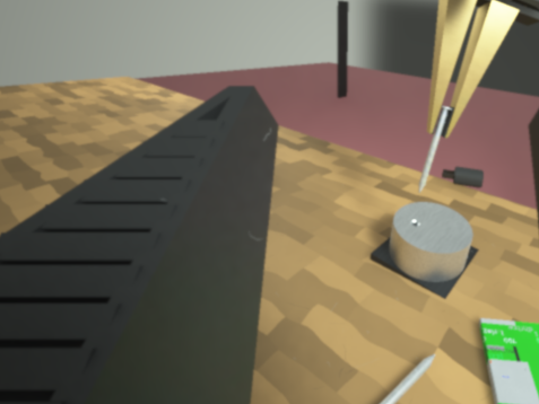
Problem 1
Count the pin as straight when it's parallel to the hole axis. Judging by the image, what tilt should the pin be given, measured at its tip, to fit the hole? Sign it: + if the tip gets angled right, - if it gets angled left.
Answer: 6°
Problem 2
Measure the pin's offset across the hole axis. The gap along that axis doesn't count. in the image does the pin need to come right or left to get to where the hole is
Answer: right
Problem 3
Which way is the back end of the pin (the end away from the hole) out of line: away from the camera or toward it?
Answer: Away from the camera
